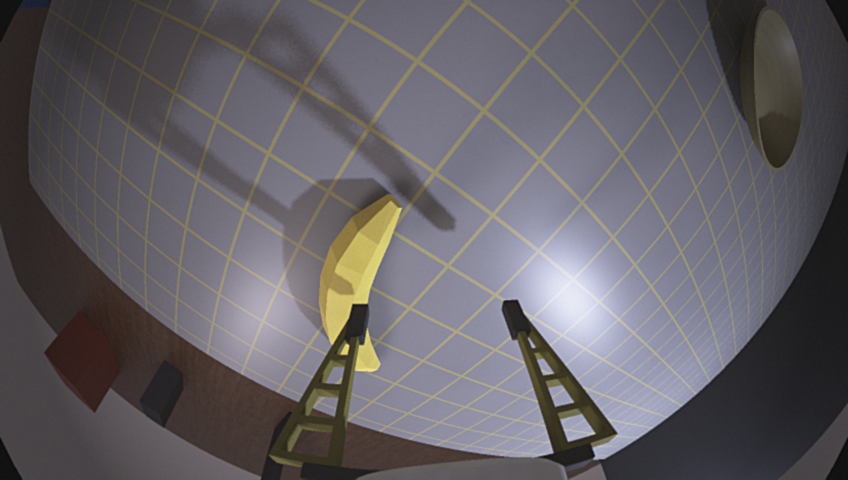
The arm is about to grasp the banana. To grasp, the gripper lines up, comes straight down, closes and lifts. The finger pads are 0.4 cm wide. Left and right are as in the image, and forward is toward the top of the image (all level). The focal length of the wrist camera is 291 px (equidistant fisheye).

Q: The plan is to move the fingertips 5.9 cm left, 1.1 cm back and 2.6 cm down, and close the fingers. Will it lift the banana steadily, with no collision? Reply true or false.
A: true
